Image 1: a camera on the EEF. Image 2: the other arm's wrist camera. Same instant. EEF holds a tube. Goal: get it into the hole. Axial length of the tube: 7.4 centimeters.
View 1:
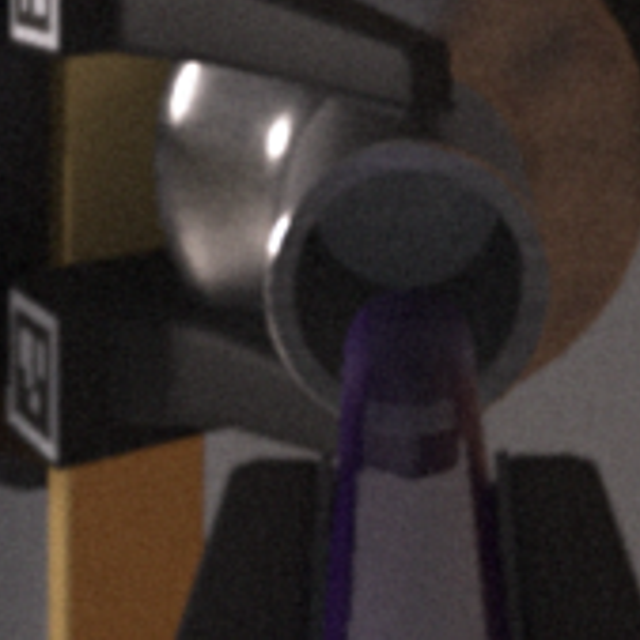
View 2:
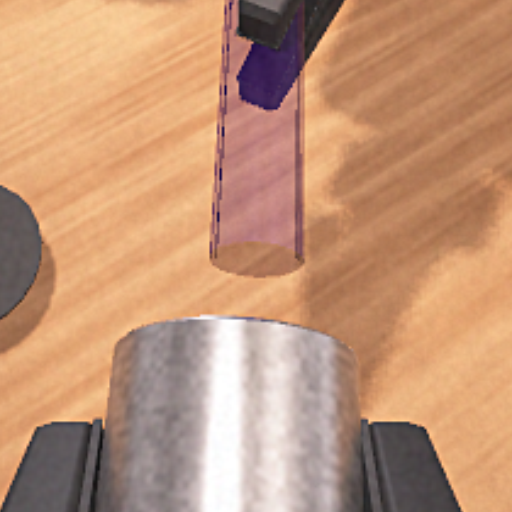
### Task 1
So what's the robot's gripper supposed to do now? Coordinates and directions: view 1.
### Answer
It's lined up and straight, so push it straight in.
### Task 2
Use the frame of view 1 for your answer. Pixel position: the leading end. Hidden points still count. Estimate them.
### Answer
(408, 352)
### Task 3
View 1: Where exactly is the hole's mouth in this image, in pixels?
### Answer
(409, 288)
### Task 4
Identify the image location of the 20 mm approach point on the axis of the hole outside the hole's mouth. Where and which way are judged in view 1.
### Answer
(413, 381)
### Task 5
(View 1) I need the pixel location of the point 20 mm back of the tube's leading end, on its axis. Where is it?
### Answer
(412, 466)
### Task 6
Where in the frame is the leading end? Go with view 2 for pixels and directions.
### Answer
(256, 260)
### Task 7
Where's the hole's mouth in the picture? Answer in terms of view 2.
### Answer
(236, 355)
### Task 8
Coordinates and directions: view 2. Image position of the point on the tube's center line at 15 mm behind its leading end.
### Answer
(260, 132)
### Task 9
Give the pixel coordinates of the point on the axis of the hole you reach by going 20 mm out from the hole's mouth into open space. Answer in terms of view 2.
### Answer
(243, 170)
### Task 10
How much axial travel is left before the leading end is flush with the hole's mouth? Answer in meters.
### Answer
0.010 m
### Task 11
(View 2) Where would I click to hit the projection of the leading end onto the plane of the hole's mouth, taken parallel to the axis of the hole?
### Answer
(253, 355)
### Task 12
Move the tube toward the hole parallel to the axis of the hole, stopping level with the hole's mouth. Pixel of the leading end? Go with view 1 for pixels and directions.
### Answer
(407, 308)
